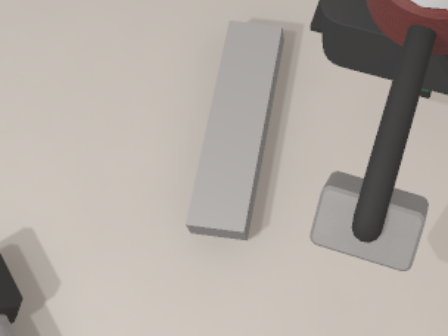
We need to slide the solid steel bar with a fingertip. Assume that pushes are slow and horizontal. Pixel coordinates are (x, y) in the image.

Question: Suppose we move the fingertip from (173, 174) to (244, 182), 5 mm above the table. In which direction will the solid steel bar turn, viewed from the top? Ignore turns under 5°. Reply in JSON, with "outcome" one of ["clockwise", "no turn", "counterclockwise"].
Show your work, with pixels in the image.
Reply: In the image, it goes mostly right.
The center of mass is at (238, 126).
The push's line passes below the center of mass.
Pushing right, below the center of mass, turns it counterclockwise.
Answer: {"outcome": "counterclockwise"}
